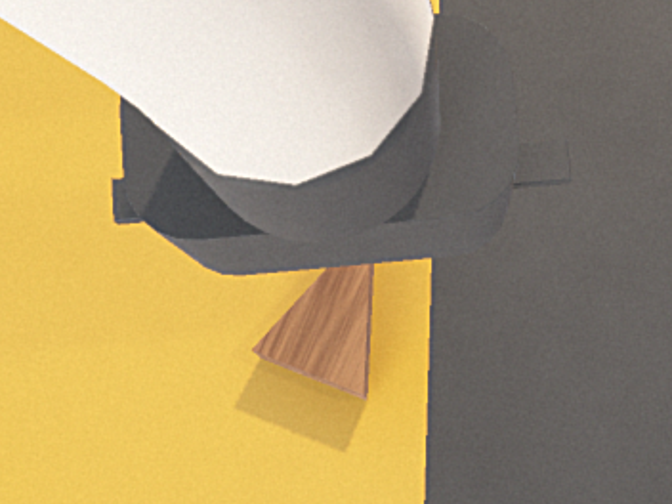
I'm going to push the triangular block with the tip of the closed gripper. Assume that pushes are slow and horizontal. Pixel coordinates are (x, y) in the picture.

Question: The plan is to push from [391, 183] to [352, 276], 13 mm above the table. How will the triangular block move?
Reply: It slides along with almost no turn.
